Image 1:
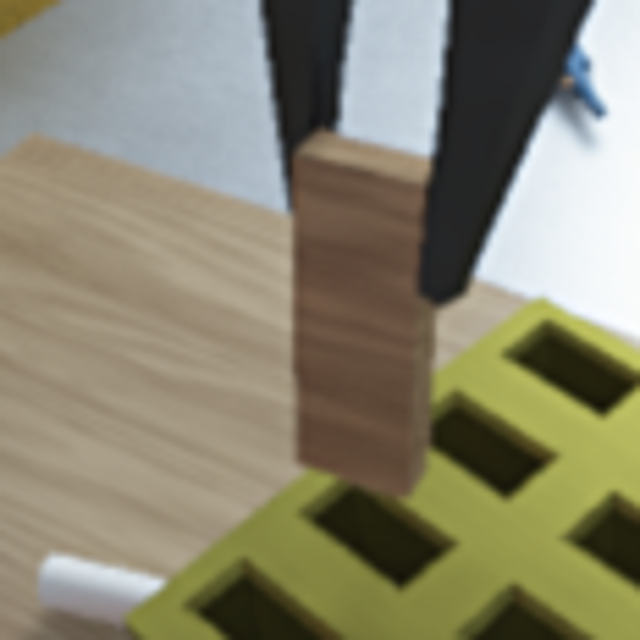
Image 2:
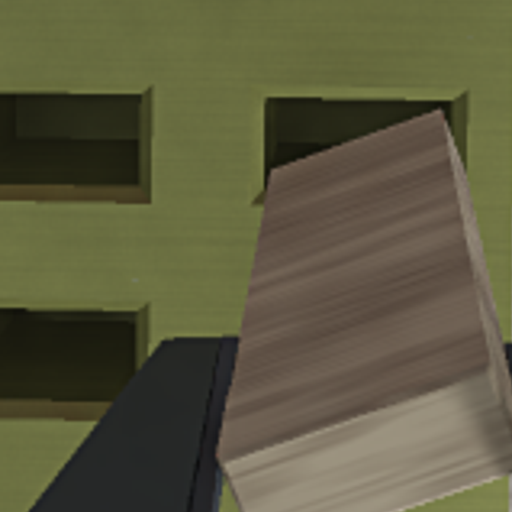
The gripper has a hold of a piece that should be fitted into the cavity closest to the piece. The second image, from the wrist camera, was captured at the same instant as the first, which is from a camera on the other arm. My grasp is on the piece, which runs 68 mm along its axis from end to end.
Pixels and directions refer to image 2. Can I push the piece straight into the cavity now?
No. Tilt the piece's back end 8° up in the image, pivoting on its tip. Twist it 22° clockwise, as seen from its back end. Then push it straight in.
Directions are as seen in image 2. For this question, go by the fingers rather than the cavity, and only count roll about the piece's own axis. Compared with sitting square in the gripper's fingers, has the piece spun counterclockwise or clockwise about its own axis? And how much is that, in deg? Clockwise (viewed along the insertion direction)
Counterclockwise, 22°
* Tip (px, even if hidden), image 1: [362, 468]
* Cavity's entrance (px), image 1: [375, 529]
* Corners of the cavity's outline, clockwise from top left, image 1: [306, 514], [353, 477], [446, 544], [399, 584]
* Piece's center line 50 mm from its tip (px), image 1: [366, 251]
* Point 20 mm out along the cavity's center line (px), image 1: [365, 463]
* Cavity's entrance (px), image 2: [358, 147]
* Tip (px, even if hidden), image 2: [368, 172]
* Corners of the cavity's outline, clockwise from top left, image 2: [264, 99], [454, 102], [452, 196], [262, 192]
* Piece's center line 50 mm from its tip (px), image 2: [371, 355]
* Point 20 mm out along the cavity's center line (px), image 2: [359, 176]
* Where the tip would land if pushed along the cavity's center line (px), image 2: [367, 147]
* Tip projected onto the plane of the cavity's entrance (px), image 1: [370, 526]
